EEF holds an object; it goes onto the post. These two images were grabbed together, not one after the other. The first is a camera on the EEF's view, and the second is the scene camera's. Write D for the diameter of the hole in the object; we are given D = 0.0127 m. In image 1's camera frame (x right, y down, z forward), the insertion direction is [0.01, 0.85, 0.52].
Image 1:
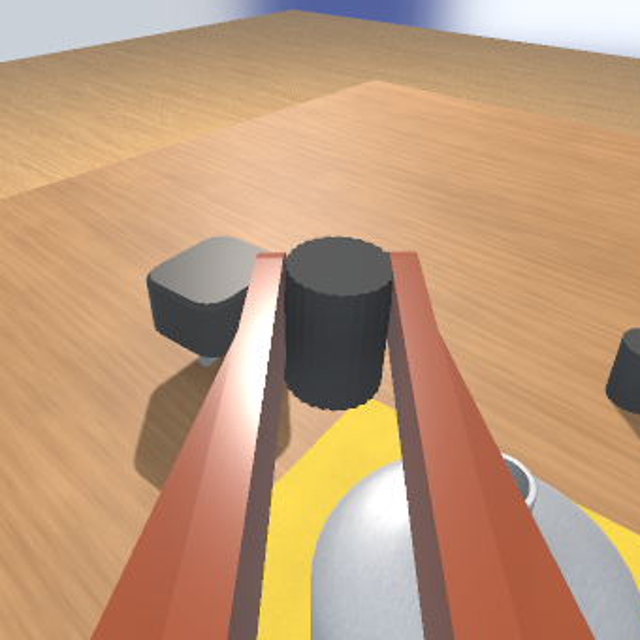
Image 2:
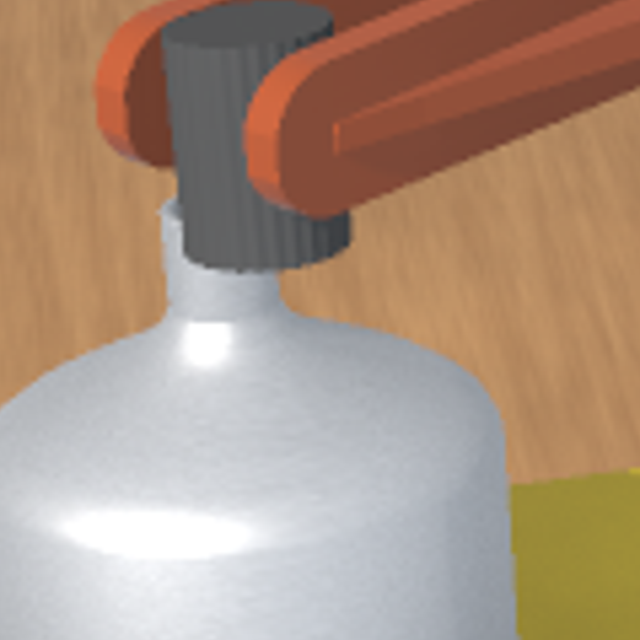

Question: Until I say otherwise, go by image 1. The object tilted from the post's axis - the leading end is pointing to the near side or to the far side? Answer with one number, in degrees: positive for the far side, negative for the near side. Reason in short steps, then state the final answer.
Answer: Leading end at [332, 374]
20 mm back along its center line: [338, 282]
If it were straight, that would be at [334, 280]
The difference has a component of 1.1 px to the near side
At about 3.51 px/mm, that's 1.1 / 3.51 = 0.3 mm
Its back end leans asin(0.3 / 20) = 1° that way, so its leading end points to the far side
Final answer: 1
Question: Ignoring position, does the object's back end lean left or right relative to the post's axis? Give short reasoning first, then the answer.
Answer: Leading end at [332, 374]
20 mm back along its center line: [338, 282]
If it were straight, that would be at [334, 280]
The difference has a component of 5.2 px right
At about 6.16 px/mm, that's 5.2 / 6.16 = 0.8 mm
Its back end leans asin(0.8 / 20) = 2° that way, so its leading end points left
Final answer: right
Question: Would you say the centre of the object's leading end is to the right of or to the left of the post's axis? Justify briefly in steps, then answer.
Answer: Leading end at [332, 374], post at [497, 480]
Gap along the axis ≈ 6.4 mm
Pushed straight on, it lands at [332, 401]
Its miss has a component of 171.9 px left
Scale that way ≈ 5.97 px/mm
Offset = 171.9 / 5.97 = 28.8 mm
Final answer: left
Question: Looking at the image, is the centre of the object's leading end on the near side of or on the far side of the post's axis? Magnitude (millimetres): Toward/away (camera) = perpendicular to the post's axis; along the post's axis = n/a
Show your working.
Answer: Image 1: leading end at [332, 374], post at [497, 480]
Image 2: leading end at [268, 245], post at [215, 205]
Let g be the gap along the axis, d the offset away from image 1's camera, and s the offset to the right in image 1
s ≈ -28.8 mm
In image 1 it looks 8.3 mm out along the axis: 0.66 g + 0.73 d + 0.15 s = 8.3
In image 2 it looks -4.6 mm out along the axis: 0.94 g - 0.18 d + 0.3 s = -4.6
Solving: g = 6.5 mm, d = 11.4 mm
Final answer: 11.4 mm to the far side
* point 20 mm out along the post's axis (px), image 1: [518, 385]
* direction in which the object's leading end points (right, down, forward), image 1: [-0.02, 0.84, 0.54]
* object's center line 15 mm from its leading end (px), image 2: [255, 105]
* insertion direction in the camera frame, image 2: [0.04, 0.92, 0.39]
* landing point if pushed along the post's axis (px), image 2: [273, 303]
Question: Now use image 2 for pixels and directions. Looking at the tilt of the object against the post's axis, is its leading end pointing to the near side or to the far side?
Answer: near side
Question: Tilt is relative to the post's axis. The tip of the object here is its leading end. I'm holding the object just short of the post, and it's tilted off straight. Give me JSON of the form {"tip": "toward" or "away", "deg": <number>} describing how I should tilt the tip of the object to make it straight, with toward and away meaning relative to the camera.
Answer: {"tip": "away", "deg": 3}
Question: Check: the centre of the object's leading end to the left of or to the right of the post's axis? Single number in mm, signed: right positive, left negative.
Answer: 5.2
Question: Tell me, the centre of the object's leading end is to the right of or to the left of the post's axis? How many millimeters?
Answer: 5.2 mm right
